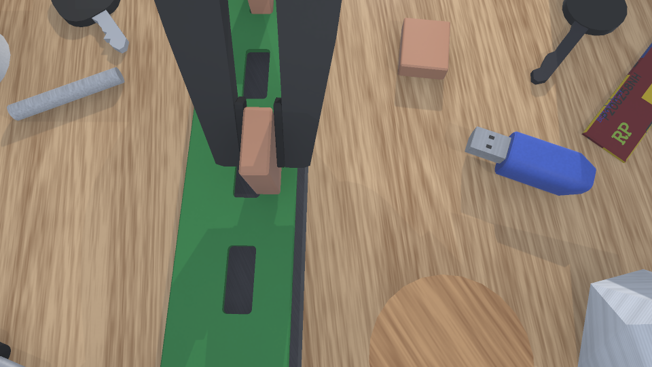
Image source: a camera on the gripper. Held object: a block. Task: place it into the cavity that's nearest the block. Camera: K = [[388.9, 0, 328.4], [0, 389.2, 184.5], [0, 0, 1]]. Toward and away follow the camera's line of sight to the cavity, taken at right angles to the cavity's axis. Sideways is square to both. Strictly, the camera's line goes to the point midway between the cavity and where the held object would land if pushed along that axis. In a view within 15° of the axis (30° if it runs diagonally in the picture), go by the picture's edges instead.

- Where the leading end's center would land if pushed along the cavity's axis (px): [270, 167]
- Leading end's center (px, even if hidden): [269, 165]
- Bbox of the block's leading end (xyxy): [257, 139, 281, 192]
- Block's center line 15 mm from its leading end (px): [260, 148]
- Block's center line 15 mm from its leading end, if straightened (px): [260, 145]
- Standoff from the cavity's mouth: 2 mm
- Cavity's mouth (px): [248, 167]

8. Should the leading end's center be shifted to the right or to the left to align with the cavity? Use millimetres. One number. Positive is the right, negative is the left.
-6
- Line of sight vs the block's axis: 19.4 degrees
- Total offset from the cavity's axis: 7 mm
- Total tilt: 2.6 degrees
